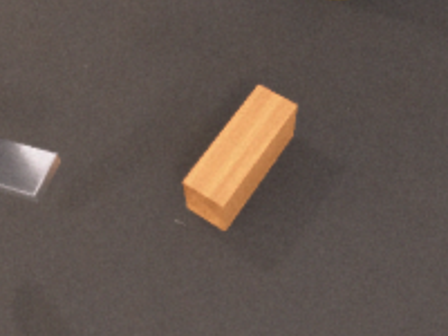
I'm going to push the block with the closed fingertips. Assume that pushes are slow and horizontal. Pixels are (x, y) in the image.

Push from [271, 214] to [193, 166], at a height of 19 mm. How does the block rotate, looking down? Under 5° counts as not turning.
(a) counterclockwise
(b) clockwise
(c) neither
b
